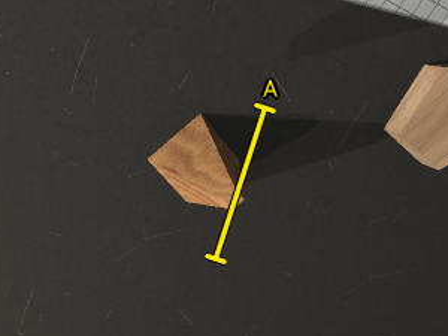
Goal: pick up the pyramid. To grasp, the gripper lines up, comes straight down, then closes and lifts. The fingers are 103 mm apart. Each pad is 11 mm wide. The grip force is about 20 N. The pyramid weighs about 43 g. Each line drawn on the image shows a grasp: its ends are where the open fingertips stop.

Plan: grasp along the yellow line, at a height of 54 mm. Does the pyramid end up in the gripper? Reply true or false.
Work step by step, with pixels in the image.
Open fingertips: (215, 258) and (264, 108)
Way in: clear.
The fingers overlap it by 19 mm from their tips.
They meet a corner or a slope.
That's too steep for friction to hold.
Answer: false
